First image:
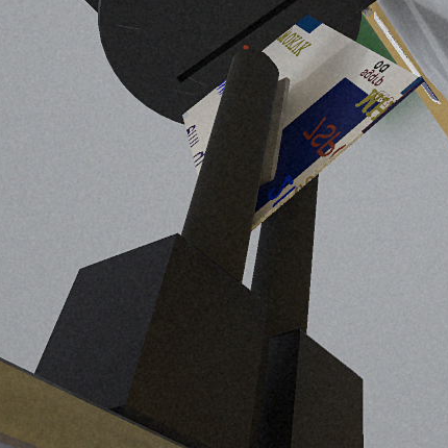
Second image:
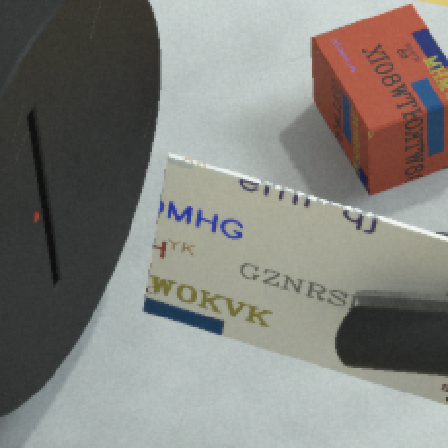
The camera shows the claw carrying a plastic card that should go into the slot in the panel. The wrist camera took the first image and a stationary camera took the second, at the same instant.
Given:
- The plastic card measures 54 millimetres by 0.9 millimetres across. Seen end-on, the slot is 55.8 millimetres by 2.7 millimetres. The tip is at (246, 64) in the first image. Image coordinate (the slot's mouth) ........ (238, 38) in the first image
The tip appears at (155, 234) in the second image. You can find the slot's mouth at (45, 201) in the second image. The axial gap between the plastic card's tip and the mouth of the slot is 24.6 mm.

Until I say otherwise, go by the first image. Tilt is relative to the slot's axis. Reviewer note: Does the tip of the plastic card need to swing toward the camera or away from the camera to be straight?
The tip needs to swing 12° toward the camera.
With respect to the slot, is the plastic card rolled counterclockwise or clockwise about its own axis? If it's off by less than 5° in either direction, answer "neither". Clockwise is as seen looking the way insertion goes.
neither
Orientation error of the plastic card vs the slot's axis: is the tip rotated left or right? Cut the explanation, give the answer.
Left
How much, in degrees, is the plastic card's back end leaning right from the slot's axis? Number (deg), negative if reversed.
6
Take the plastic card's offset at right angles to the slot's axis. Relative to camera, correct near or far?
Far
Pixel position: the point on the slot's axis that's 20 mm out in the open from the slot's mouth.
(245, 62)
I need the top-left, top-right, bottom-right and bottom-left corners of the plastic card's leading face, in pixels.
(185, 112), (303, 17), (305, 19), (187, 113)
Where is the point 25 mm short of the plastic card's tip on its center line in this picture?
(262, 84)
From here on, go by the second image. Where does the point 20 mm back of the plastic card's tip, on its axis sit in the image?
(248, 263)
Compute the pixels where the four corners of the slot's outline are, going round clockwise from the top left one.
(34, 106), (61, 281), (55, 290), (28, 116)
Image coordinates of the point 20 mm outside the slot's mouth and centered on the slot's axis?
(131, 230)
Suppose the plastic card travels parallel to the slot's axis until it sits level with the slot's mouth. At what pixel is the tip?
(48, 198)
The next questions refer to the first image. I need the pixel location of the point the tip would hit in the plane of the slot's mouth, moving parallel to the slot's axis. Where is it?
(237, 34)
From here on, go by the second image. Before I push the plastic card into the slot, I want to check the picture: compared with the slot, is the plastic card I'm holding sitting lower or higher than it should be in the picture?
higher
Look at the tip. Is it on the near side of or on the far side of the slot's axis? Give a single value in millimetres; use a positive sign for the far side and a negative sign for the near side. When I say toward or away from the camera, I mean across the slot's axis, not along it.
1.4
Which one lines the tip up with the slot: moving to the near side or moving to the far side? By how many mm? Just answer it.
1.4 mm to the near side
